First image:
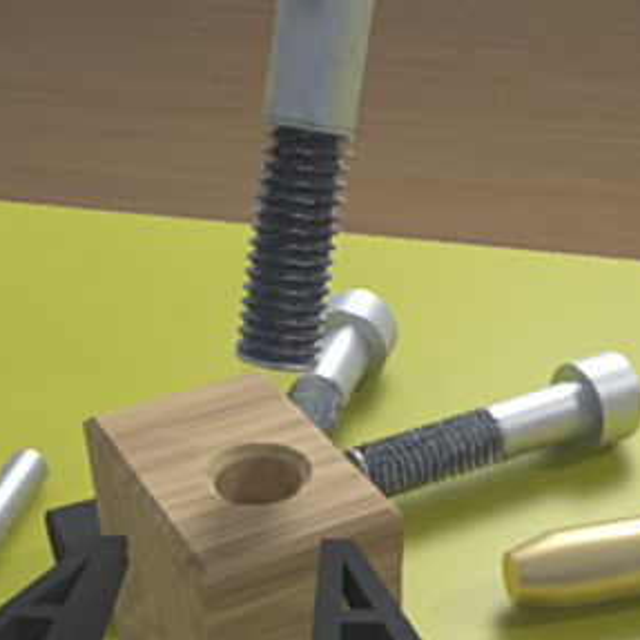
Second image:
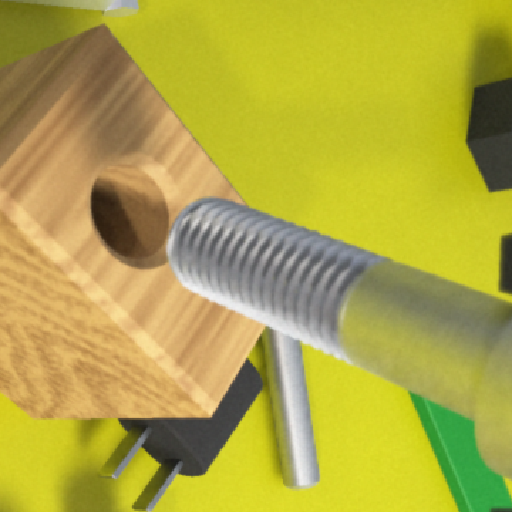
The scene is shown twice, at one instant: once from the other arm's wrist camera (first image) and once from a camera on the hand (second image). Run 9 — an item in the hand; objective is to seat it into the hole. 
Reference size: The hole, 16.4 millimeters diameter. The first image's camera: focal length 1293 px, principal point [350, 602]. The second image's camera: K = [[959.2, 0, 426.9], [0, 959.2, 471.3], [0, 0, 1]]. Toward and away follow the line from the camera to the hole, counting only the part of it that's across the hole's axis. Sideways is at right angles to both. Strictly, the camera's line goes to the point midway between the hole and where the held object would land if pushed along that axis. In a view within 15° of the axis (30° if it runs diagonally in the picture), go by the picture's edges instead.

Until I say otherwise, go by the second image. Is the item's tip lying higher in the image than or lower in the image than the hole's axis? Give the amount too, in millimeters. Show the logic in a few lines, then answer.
Tip at [205, 243], hole at [138, 210]
Gap along the axis ≈ 19.0 mm
Pushed straight in, it lands at [134, 256]
Its miss has a component of 44.6 px toward the bottom of the picture
Scale that way ≈ 5.99 px/mm
Offset = 44.6 / 5.99 = 7.4 mm
=> 7.4 mm lower
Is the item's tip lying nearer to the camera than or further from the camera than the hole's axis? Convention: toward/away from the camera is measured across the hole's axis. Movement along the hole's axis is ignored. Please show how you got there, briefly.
The second image: tip at [205, 243], hole at [138, 210]
The first image: tip at [276, 362], hole at [257, 472]
Let g be the gap along the axis, d the offset away from the second image's camera, and s the offset downward in the second image
s ≈ 7.5 mm
In the second image it looks 8.8 mm out along the axis: 0.61 g + 0.79 d - 0.03 s = 8.8
In the first image it looks 4.7 mm across the axis (right is positive): -0.98 d + 0.19 s = 4.7
Solving: g = 19.1 mm, d = -3.3 mm
=> nearer
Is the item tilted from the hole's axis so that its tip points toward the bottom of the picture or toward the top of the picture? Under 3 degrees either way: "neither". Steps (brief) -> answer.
Tip at [205, 243]
50 mm back along its center line: [430, 336]
If it were straight, that would be at [455, 199]
The difference has a component of 127.0 px toward the bottom of the picture
At about 7.69 px/mm, that's 127.0 / 7.69 = 16.5 mm
Its back end leans asin(16.5 / 50) = 19° that way, so its tip points toward the top of the picture
=> up
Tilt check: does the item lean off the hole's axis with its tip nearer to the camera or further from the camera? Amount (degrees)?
8 degrees further
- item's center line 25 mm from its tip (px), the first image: [295, 219]
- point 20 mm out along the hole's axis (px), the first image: [251, 378]
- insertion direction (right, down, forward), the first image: [0.01, 0.76, 0.65]
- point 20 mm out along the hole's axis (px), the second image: [213, 193]
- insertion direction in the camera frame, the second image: [-0.80, -0.03, 0.61]
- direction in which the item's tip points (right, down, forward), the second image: [-0.73, -0.38, 0.57]
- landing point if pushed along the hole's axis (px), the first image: [281, 451]
